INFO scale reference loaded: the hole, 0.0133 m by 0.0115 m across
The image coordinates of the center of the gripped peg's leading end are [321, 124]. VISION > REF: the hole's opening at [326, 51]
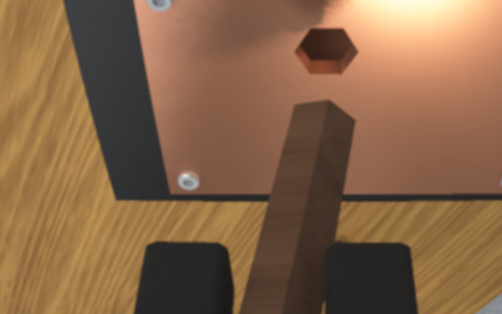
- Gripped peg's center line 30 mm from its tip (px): [290, 266]
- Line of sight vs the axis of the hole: 34.1 deg
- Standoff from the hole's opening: 0.0240 m
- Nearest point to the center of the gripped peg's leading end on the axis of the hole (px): [329, 128]
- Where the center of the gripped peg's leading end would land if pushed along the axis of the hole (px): [319, 48]
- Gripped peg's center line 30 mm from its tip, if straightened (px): [325, 260]
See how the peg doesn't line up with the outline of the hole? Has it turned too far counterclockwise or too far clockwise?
counterclockwise
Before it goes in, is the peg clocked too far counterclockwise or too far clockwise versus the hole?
counterclockwise
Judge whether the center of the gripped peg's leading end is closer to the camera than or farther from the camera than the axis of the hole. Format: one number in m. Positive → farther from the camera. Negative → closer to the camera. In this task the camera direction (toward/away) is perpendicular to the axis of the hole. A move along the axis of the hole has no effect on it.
-0.0008
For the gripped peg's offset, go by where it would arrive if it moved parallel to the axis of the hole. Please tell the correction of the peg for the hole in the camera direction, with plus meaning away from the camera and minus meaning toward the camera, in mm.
+0.8 mm
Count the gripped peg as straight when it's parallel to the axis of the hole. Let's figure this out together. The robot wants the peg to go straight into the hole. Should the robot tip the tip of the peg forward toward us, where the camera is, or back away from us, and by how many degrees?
Back away from us, 3.8 degrees.
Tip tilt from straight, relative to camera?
3.8° toward the camera.
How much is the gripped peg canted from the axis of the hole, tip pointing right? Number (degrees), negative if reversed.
10.0
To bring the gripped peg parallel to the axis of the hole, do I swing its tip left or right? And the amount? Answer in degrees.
Left, 10.0 deg
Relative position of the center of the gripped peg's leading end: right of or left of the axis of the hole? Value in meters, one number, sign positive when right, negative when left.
-0.0014
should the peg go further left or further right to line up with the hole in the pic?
further right
